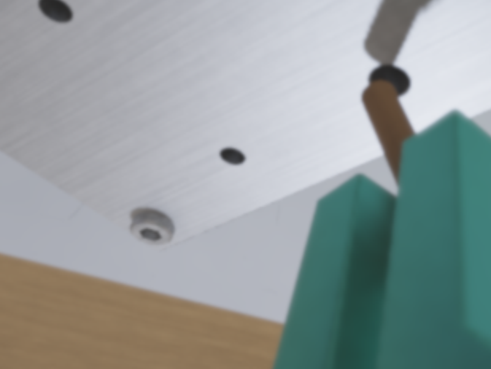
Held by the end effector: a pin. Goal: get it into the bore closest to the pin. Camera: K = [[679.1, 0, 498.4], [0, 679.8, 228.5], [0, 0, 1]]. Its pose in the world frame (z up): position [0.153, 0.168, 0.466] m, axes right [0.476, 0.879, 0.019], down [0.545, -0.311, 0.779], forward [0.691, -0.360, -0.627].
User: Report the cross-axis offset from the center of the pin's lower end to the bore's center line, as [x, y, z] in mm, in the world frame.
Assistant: [1.5, 0.2, 0.0]
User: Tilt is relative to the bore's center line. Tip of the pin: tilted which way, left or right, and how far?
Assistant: 20° to the left
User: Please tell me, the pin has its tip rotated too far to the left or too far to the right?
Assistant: Too far to the left.
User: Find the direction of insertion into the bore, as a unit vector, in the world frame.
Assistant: [0.00, 0.00, -1.00]
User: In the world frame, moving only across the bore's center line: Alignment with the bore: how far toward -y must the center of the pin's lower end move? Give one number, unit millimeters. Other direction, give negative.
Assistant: -0.2
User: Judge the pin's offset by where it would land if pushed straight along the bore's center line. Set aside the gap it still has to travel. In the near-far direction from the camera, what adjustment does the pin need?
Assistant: Move it farther from the camera.
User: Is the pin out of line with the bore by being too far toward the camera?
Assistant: Yes
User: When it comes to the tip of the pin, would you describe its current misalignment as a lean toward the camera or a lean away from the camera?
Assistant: Away
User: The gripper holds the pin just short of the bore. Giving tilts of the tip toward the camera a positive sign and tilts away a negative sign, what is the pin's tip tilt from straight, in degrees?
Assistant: -8°
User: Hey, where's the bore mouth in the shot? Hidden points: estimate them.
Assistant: [389, 81]
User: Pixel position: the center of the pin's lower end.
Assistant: [378, 95]
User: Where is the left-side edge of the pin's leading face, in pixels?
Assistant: [360, 96]
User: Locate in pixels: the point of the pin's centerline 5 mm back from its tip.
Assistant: [389, 120]
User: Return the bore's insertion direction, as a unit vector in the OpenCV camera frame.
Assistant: [-0.02, -0.78, 0.63]
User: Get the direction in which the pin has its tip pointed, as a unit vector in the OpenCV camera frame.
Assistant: [-0.37, -0.69, 0.62]
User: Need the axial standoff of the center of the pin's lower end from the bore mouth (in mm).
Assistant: 4.1 mm
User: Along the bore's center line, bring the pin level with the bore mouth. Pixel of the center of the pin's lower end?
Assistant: [381, 74]
